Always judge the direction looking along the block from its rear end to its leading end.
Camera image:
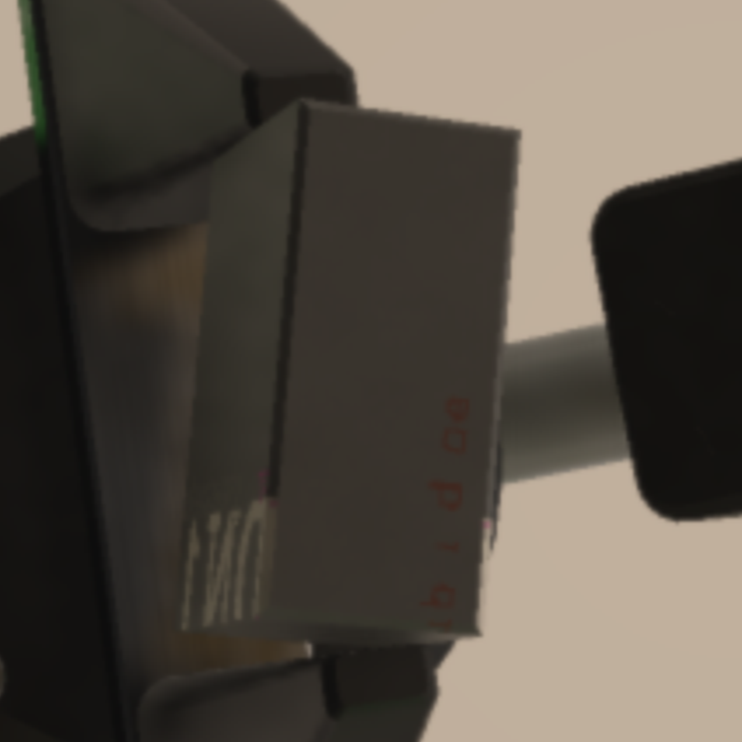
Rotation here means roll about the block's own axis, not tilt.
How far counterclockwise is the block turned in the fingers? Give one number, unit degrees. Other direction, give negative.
+12.6
